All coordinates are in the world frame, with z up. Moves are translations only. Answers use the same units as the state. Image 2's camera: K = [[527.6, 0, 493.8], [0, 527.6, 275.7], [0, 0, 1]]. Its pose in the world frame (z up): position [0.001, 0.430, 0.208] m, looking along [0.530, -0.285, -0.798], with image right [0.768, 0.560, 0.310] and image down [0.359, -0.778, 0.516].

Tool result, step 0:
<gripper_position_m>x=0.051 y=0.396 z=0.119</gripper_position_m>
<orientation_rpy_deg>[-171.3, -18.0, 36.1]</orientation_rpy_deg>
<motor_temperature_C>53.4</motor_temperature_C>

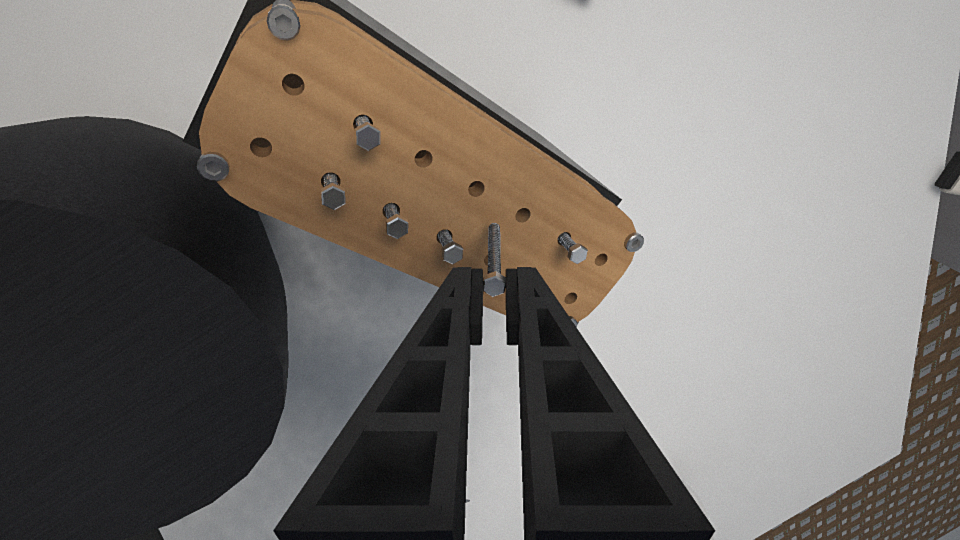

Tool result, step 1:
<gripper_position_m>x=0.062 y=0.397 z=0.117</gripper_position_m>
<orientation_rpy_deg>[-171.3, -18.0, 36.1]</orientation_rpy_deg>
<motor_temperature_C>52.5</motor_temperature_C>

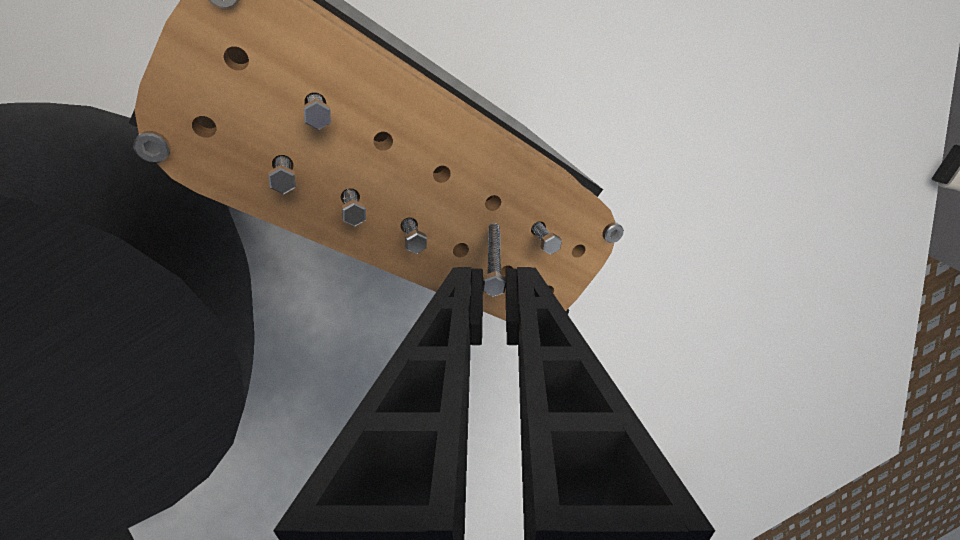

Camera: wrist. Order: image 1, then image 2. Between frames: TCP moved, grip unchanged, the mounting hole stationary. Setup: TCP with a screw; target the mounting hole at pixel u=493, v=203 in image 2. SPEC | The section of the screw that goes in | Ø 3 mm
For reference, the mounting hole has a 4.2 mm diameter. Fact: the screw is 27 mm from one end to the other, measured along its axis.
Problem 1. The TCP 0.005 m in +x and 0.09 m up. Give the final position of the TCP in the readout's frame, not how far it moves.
x=0.067 y=0.397 z=0.207
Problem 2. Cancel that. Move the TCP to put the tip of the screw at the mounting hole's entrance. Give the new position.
x=0.058 y=0.402 z=0.116
